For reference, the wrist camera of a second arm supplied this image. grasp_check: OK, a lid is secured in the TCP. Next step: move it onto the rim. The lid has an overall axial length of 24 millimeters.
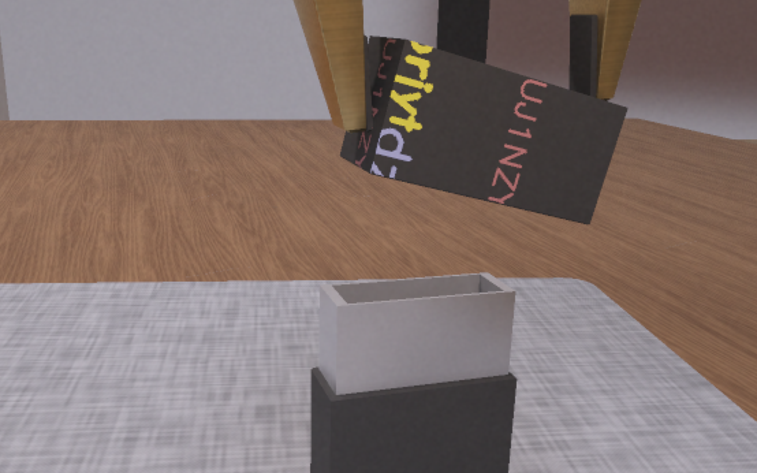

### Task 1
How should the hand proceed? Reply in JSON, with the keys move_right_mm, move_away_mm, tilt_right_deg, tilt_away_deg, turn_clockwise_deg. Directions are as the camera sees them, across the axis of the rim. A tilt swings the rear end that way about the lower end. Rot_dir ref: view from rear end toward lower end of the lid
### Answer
{"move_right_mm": -9.1, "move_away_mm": 20.5, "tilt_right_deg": -13, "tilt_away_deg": -6, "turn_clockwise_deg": 0}
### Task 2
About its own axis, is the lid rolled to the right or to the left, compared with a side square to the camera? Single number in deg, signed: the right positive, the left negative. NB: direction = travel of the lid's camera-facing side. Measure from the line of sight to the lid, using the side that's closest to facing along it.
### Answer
27
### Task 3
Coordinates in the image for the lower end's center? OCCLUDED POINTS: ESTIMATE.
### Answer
(464, 191)
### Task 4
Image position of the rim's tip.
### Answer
(417, 288)
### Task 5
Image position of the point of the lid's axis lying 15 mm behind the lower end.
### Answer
(486, 118)
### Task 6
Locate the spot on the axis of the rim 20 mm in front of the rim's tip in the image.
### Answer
(421, 205)
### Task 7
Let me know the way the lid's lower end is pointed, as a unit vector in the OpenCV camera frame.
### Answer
[-0.26, 0.94, 0.22]
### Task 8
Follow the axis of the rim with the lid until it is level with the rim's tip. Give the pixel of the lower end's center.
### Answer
(456, 320)
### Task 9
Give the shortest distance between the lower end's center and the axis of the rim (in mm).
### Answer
22.4
